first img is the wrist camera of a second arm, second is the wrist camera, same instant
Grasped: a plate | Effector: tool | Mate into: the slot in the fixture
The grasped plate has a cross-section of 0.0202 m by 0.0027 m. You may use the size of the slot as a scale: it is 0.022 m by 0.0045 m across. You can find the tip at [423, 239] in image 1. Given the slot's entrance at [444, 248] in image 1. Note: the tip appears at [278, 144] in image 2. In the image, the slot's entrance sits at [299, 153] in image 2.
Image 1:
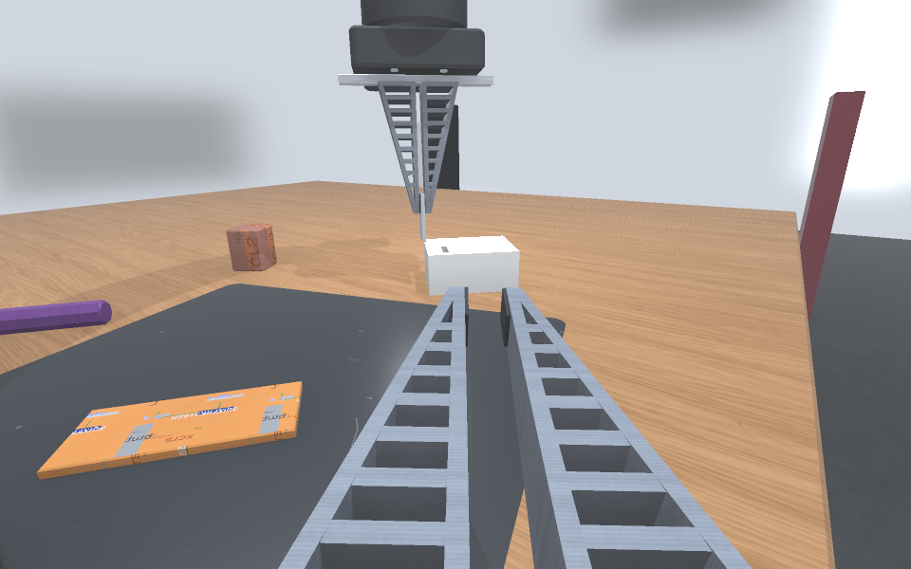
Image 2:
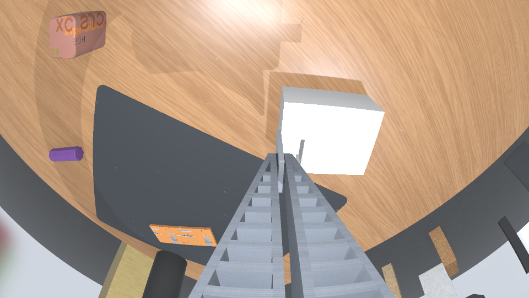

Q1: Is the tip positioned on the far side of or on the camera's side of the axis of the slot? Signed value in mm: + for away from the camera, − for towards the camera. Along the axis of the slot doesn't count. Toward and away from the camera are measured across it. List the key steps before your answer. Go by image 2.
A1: Image 2: tip at [278, 144], slot at [299, 153]
Image 1: tip at [423, 239], slot at [444, 248]
Let g be the gap along the axis, d the offset away from image 2's camera, and s the offset to the right in image 2
s ≈ -13.6 mm
In image 2 it looks -8.3 mm out along the axis: 0.58 g + 0.81 d + 0.06 s = -8.3
In image 1 it looks 7.6 mm out along the axis: 0.97 g - 0.23 d + 0.07 s = 7.6
Solving: g = 5.7 mm, d = -13.3 mm
Final answer: -13.3

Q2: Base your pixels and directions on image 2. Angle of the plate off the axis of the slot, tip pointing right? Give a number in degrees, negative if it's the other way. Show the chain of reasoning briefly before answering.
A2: Tip at [278, 144]
30 mm back along its center line: [280, 170]
If it were straight, that would be at [279, 174]
The difference has a component of 1.3 px right
At about 1.86 px/mm, that's 1.3 / 1.86 = 0.7 mm
Its rear end leans asin(0.7 / 30) = 1° that way, so its tip points left
Final answer: -1

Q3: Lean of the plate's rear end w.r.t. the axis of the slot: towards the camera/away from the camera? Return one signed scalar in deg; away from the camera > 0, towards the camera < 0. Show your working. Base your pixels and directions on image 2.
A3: Tip at [278, 144]
30 mm back along its center line: [280, 170]
If it were straight, that would be at [279, 174]
The difference has a component of 3.4 px towards the camera
At about 1.43 px/mm, that's 3.4 / 1.43 = 2.4 mm
Its rear end leans asin(2.4 / 30) = 5° that way, so its tip points away from the camera
Final answer: -5
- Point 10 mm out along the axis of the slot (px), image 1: [444, 236]
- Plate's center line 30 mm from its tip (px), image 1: [421, 201]
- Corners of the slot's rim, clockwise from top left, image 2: [298, 139], [304, 140], [300, 165], [294, 165]
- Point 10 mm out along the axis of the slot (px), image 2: [301, 162]
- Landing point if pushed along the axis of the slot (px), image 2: [277, 139]
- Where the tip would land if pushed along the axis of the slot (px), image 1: [423, 246]

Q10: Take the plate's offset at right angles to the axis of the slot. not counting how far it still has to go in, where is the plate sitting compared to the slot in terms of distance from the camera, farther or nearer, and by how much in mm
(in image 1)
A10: farther, 9.0 mm

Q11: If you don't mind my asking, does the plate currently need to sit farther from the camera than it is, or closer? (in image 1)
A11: closer
